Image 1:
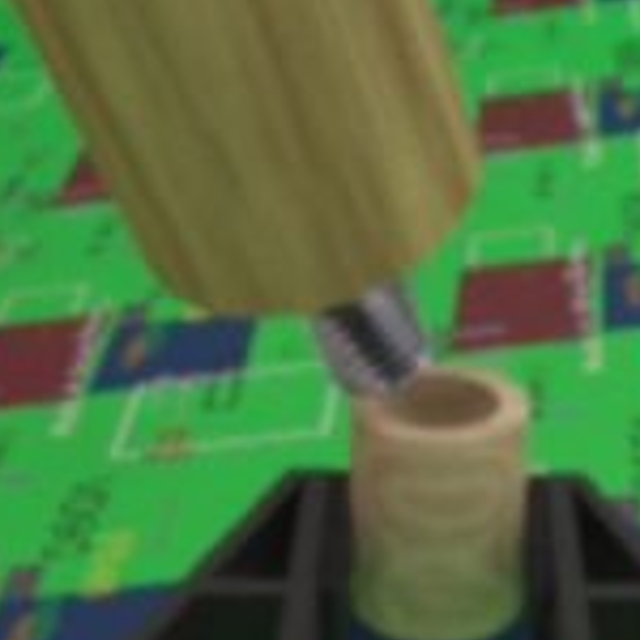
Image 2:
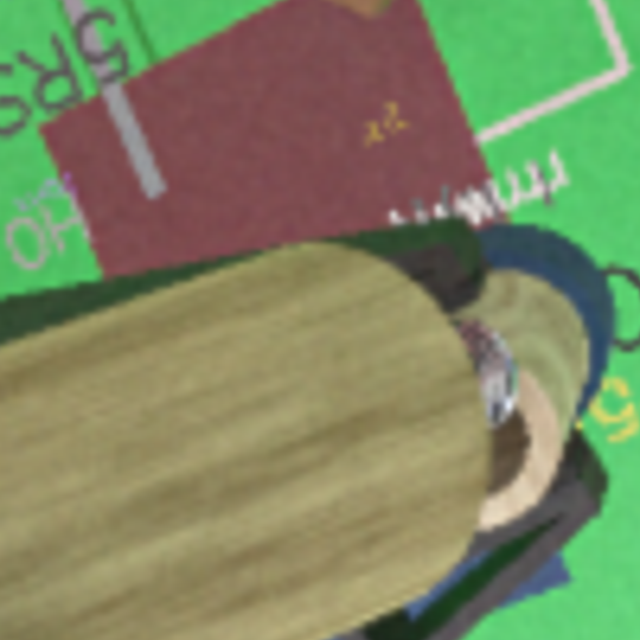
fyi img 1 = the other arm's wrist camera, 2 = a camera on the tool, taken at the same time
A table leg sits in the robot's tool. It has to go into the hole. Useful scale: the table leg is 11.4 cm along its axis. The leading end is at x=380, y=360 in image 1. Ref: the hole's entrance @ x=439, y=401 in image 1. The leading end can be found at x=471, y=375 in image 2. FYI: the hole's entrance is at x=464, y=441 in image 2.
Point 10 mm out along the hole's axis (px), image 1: x=440, y=299
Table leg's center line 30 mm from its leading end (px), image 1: x=270, y=99
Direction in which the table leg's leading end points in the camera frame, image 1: [0.18, 0.58, 0.79]
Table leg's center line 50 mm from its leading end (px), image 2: x=96, y=526
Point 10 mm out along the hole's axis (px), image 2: x=446, y=484
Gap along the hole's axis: 0.21 cm
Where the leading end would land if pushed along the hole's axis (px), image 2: x=474, y=367
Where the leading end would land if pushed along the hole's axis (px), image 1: x=380, y=380

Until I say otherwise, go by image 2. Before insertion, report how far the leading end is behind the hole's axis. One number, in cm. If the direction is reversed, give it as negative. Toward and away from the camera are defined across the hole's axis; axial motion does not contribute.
-0.66

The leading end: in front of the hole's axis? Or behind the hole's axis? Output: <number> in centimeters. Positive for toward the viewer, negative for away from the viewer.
0.66

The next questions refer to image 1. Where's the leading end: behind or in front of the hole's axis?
Behind

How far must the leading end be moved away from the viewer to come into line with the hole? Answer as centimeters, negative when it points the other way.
-0.41
